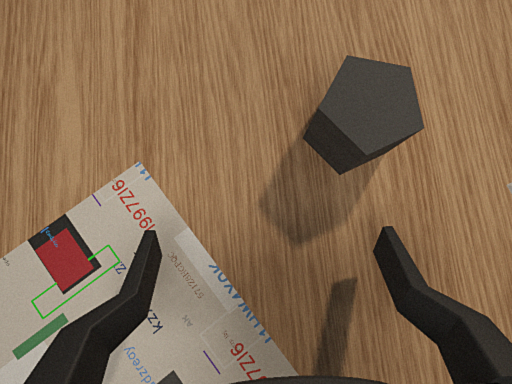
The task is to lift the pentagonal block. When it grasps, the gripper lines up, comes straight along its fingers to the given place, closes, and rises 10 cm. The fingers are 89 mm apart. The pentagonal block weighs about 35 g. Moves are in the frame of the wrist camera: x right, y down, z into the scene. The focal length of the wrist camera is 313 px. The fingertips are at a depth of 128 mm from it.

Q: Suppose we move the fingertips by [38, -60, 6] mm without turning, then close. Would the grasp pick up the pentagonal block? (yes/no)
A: yes

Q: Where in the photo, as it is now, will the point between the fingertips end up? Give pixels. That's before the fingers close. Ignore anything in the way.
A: [357, 99]

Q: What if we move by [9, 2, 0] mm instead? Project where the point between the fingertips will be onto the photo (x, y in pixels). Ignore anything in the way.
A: [290, 246]

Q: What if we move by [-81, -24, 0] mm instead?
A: [70, 182]
